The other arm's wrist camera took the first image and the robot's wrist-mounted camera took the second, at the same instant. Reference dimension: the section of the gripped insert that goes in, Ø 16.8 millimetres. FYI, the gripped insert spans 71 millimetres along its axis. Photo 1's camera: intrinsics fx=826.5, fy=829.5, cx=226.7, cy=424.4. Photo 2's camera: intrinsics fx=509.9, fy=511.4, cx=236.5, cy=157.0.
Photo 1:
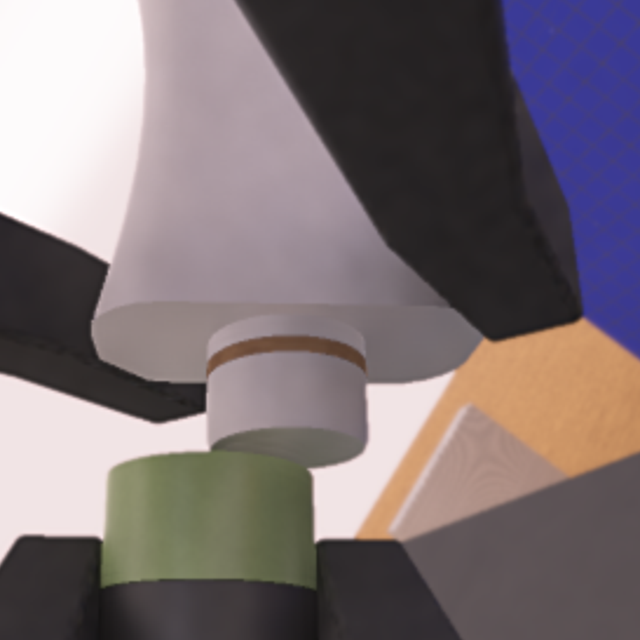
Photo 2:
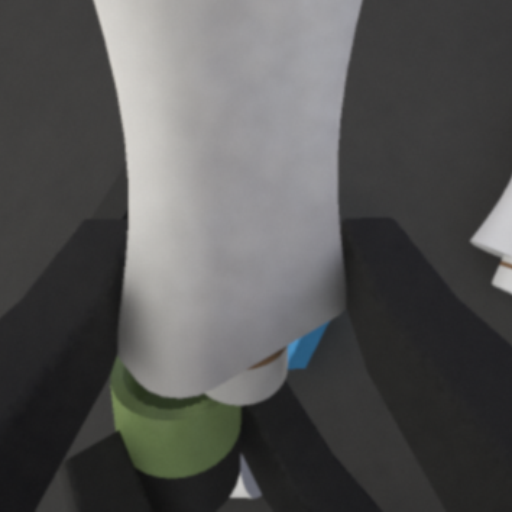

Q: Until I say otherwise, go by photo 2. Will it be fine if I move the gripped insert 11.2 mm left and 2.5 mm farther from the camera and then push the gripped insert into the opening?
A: Yes. It's already straight, so go ahead.
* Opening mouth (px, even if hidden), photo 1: x=210, y=479
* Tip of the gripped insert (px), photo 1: x=287, y=450
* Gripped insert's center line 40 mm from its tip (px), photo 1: x=282, y=125
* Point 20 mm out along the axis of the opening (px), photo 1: x=212, y=317
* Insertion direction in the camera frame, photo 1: [-0.01, 0.95, -0.31]
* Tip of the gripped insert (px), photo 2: x=239, y=368
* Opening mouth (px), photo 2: x=176, y=367
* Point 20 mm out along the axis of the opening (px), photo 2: x=170, y=271
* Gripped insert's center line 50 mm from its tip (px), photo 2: x=238, y=88
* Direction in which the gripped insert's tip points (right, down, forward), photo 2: [0.00, 0.94, 0.34]
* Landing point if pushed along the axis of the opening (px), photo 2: x=239, y=373
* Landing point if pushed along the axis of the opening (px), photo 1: x=287, y=460
